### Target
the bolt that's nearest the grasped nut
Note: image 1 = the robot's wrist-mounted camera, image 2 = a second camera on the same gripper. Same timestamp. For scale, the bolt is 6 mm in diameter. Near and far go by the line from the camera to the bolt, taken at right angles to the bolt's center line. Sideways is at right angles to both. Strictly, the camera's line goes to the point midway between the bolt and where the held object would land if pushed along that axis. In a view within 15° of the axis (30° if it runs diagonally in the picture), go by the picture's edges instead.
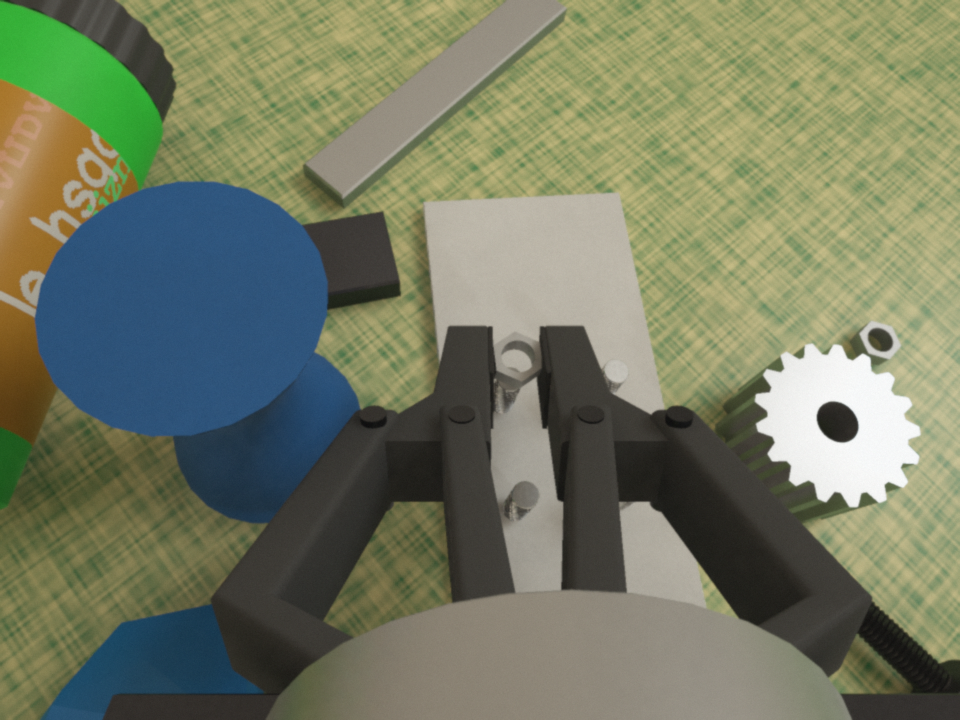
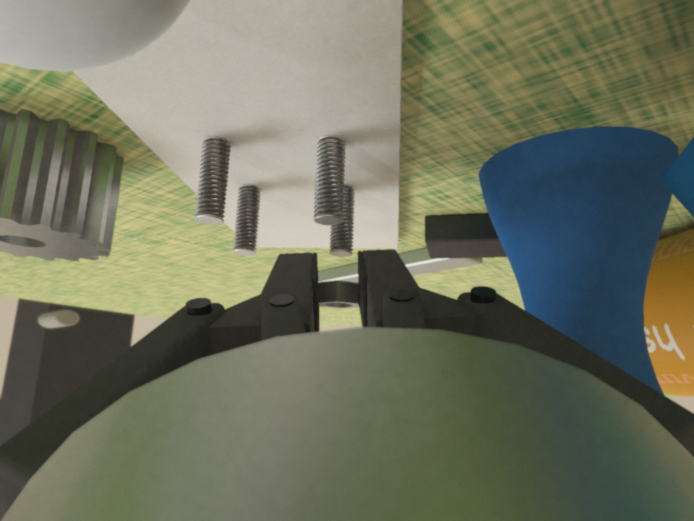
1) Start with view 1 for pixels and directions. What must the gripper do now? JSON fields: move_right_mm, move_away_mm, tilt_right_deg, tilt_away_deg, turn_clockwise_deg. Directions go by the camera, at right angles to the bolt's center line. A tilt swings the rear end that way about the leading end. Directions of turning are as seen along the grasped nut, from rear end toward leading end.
{"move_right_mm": 0.1, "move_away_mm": -0.4, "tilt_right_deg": 0, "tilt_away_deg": 0, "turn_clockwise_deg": 0}
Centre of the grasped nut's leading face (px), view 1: (515, 365)
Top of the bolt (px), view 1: (510, 378)
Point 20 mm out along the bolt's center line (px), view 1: (523, 344)
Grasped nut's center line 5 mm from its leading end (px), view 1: (518, 356)
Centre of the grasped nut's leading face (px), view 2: (339, 284)
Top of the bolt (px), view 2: (341, 254)
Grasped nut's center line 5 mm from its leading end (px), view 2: (338, 304)
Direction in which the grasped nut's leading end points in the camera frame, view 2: [0.03, -0.97, 0.23]
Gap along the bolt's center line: 7 mm
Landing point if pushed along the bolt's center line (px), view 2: (340, 254)
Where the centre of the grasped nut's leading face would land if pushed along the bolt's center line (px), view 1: (510, 377)
